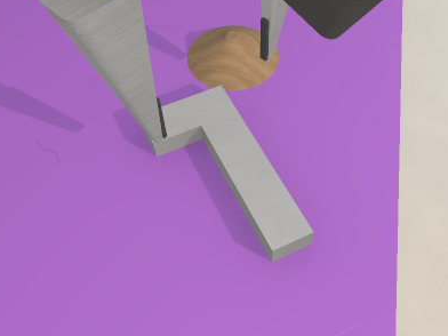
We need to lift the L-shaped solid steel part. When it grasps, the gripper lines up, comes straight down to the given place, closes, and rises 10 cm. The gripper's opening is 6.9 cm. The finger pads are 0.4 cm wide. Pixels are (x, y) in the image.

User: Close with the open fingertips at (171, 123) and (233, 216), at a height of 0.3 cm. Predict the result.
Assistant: A finger hits the L-shaped solid steel part on the way in.
